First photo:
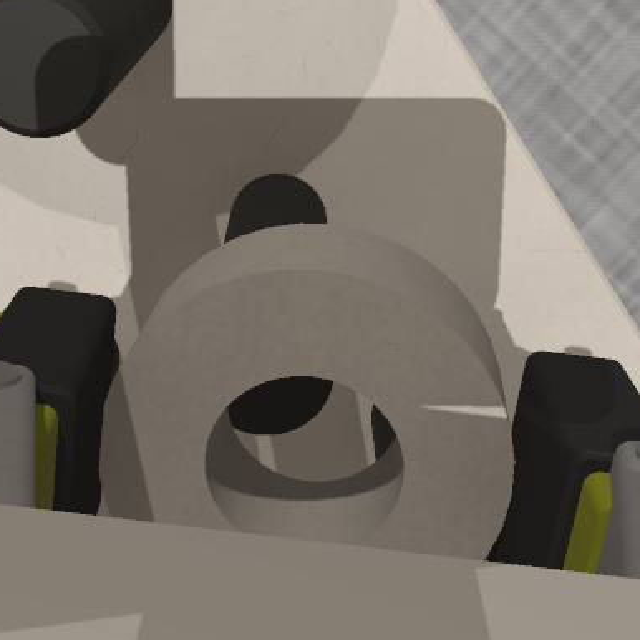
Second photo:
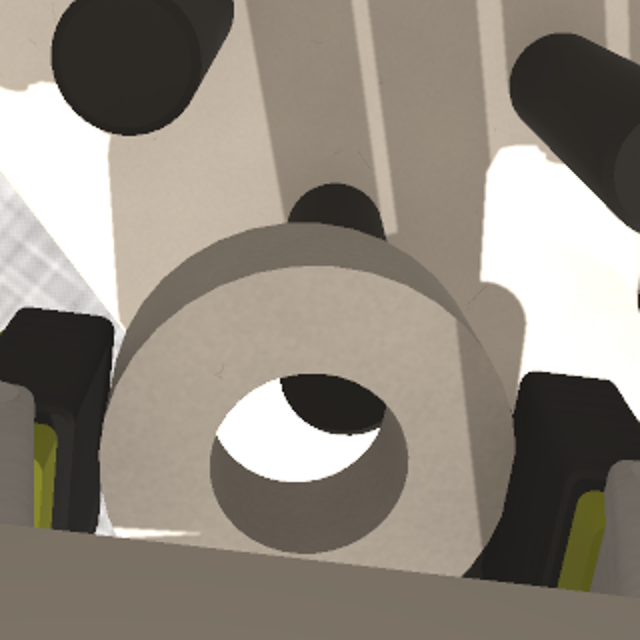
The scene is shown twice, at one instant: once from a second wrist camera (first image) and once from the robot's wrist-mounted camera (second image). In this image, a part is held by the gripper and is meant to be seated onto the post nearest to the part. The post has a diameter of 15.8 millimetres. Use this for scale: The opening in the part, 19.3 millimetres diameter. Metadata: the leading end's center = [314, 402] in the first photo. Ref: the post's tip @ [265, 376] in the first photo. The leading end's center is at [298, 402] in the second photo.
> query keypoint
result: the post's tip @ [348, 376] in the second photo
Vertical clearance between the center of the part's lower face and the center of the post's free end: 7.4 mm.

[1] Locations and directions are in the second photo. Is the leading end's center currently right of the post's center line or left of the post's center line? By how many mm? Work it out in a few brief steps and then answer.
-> Leading end at [298, 402], post at [348, 376]
Gap along the axis ≈ 7.4 mm
Pushed straight on, it lands at [298, 377]
Its miss has a component of 49.6 px left
Scale that way ≈ 8.74 px/mm
Offset = 49.6 / 8.74 = 5.7 mm
Final answer: 5.7 mm left
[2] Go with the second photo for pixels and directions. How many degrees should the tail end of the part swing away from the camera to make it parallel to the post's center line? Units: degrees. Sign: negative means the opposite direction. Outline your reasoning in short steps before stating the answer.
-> Leading end at [298, 402]
10 mm back along its center line: [305, 440]
If it were straight, that would be at [297, 440]
The difference has a component of 0.8 px farther from the camera
At about 9.03 px/mm, that's 0.8 / 9.03 = 0.1 mm
Its tail end leans asin(0.1 / 10) = 1° that way, so its leading end points closer to the camera
Final answer: -1
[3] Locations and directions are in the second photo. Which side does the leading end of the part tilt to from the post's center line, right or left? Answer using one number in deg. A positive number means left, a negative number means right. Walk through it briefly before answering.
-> Leading end at [298, 402]
10 mm back along its center line: [305, 440]
If it were straight, that would be at [297, 440]
The difference has a component of 7.1 px right
At about 9.88 px/mm, that's 7.1 / 9.88 = 0.7 mm
Its tail end leans asin(0.7 / 10) = 4° that way, so its leading end points left
Final answer: 4
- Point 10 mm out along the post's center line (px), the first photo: [261, 413]
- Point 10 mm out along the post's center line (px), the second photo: [351, 410]
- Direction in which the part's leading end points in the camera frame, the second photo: [-0.07, -0.36, 0.93]
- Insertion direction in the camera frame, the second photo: [0.00, -0.35, 0.94]
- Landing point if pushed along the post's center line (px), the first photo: [314, 375]
